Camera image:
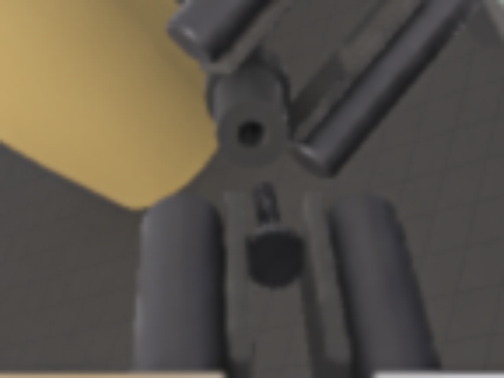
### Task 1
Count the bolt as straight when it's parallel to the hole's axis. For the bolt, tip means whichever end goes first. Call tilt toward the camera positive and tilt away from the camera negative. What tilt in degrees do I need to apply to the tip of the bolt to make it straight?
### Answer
+6°
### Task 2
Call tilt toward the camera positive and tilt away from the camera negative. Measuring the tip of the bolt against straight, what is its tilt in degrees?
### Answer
-6°
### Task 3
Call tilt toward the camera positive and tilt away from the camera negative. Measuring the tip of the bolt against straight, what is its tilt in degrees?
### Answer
-6°
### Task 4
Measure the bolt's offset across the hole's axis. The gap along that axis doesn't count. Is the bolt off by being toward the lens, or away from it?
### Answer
Toward the lens, 3.2 mm.
